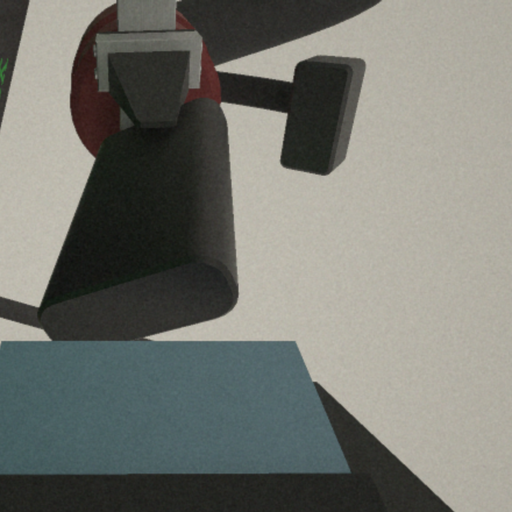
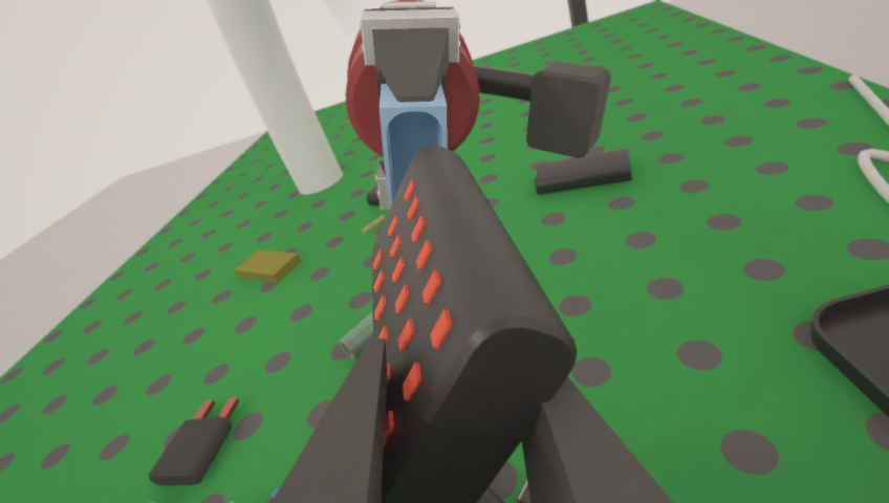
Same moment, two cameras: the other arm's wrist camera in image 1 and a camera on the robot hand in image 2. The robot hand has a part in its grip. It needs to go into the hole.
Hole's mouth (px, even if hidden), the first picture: x=146, y=386
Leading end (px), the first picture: x=132, y=311
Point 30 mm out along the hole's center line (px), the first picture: x=139, y=285
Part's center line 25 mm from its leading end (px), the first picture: x=143, y=243
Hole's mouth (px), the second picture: x=416, y=175
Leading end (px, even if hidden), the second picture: x=417, y=213
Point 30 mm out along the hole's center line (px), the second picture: x=419, y=222
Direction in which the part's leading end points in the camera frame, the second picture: [-0.15, -0.46, 0.87]
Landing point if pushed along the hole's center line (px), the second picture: x=415, y=180
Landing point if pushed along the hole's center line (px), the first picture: x=135, y=388
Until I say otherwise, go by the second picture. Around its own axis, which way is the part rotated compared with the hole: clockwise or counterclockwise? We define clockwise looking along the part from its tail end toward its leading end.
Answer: Clockwise
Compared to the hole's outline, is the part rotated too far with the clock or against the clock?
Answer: with
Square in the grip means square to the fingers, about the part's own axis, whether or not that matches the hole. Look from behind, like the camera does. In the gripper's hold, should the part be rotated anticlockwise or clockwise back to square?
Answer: It should be rotated anticlockwise by 24 degrees.
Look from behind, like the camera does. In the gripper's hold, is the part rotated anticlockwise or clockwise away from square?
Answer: It's rotated clockwise by 24 degrees.
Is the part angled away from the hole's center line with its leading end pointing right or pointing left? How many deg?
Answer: 4° left
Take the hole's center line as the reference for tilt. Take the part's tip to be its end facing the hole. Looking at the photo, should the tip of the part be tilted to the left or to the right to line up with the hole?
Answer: To the right.
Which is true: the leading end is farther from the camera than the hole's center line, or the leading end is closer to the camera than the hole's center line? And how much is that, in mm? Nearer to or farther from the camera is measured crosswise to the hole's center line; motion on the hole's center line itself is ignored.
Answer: 2 mm farther
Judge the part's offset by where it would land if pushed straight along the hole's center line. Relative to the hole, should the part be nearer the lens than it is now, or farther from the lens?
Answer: Nearer
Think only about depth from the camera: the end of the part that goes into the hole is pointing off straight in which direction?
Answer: Away from the camera
